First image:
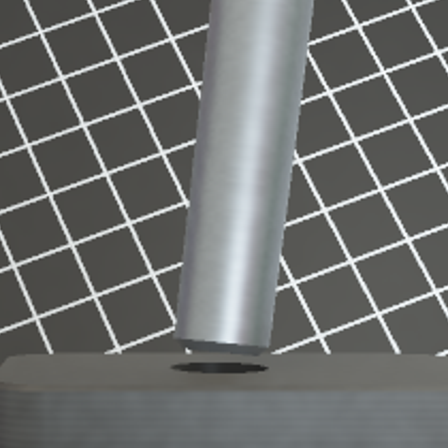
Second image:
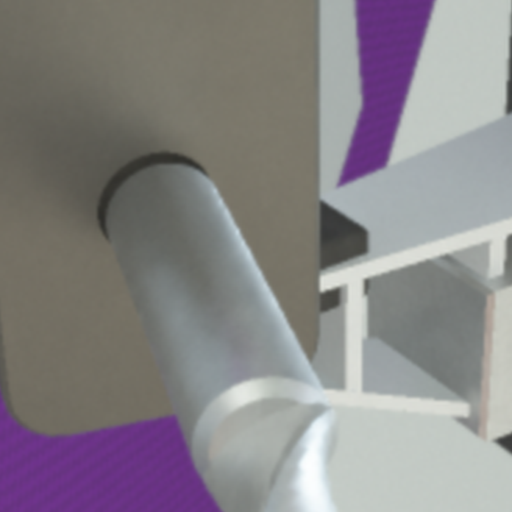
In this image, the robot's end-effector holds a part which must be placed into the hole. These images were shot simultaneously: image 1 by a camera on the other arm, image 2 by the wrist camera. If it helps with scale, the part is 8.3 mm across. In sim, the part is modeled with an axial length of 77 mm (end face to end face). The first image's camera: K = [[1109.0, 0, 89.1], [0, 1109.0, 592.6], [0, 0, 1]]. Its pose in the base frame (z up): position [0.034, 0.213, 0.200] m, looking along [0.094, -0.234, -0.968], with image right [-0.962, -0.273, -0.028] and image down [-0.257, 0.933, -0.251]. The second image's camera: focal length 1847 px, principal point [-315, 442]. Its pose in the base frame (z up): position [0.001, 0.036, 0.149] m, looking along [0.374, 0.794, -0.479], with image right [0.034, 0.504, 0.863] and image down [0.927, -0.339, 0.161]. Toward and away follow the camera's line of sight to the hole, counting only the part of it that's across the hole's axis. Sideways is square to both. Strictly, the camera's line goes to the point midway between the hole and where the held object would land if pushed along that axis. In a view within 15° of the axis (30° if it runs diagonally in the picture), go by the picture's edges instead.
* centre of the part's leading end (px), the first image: [220, 352]
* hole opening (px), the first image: [219, 367]
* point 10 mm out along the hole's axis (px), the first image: [223, 248]
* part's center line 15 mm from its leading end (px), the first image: [241, 171]
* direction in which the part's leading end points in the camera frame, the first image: [-0.10, 0.97, 0.22]
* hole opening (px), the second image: [155, 204]
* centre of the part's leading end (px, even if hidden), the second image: [161, 212]
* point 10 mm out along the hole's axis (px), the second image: [193, 270]
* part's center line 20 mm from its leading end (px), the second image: [216, 333]
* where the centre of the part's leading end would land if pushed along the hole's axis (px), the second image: [156, 204]
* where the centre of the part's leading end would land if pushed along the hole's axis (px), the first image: [219, 367]
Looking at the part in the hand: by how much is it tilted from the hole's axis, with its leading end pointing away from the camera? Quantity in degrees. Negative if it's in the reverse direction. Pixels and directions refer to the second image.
7
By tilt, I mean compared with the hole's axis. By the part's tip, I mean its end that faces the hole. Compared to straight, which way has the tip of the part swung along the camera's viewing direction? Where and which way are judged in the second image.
Away from the camera
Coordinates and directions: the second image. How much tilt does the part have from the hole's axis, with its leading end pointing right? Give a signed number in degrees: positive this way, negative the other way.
2
